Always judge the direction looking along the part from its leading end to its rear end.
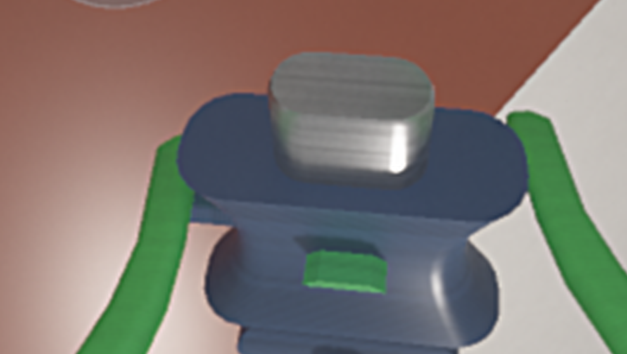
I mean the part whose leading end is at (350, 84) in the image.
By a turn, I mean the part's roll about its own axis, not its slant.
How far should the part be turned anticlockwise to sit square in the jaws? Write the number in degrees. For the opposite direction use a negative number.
8

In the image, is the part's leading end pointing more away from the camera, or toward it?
Toward
